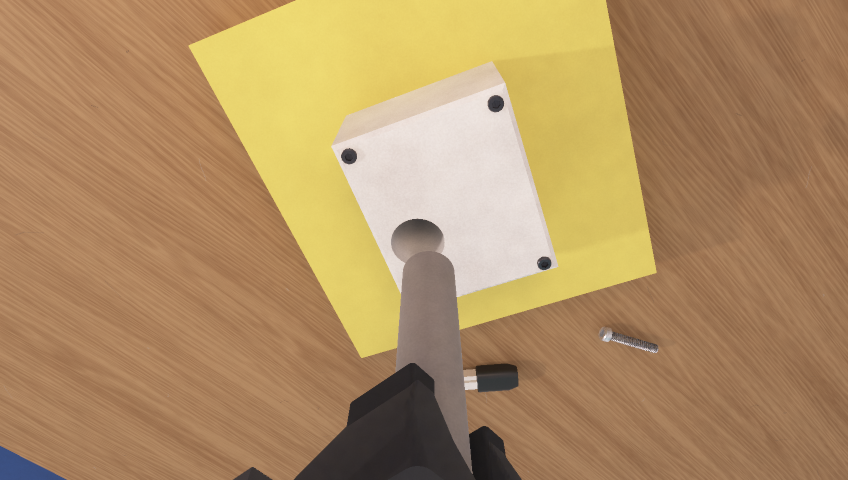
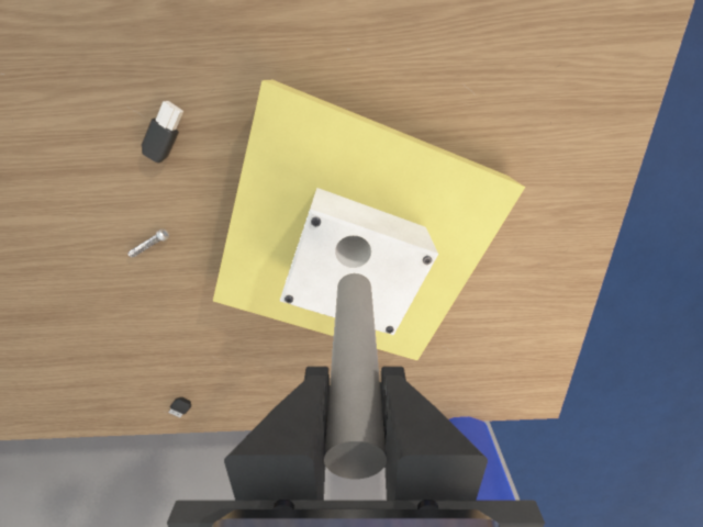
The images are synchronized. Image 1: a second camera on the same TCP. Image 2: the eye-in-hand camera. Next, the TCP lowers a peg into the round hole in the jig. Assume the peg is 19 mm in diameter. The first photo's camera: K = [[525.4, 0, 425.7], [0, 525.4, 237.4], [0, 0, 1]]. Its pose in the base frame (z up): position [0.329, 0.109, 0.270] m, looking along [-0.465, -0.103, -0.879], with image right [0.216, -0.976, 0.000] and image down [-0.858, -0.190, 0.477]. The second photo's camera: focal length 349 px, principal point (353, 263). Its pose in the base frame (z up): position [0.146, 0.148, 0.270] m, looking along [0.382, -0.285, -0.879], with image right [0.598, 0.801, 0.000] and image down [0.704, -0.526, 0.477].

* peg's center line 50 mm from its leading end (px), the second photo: (354, 351)
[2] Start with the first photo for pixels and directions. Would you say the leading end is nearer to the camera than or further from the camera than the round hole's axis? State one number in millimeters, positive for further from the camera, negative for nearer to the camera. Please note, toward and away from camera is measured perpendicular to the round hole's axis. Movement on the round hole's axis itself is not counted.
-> -5
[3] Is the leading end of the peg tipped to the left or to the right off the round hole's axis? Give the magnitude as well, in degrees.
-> 0°
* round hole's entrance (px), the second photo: (353, 252)
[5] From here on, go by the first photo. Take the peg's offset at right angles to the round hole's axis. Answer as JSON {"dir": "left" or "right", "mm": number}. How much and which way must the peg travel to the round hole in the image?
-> {"dir": "left", "mm": 4}
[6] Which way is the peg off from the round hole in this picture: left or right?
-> right
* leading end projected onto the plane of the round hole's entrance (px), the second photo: (354, 261)
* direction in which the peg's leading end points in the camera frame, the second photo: [0.00, -0.48, 0.88]
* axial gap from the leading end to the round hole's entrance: 31 mm
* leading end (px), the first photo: (428, 273)
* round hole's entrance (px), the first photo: (417, 242)
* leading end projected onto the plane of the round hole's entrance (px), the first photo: (428, 233)
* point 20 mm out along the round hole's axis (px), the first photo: (417, 267)
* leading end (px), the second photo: (354, 287)
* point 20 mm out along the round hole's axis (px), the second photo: (353, 267)
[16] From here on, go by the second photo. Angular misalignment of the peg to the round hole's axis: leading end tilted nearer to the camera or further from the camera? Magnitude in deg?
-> 0°
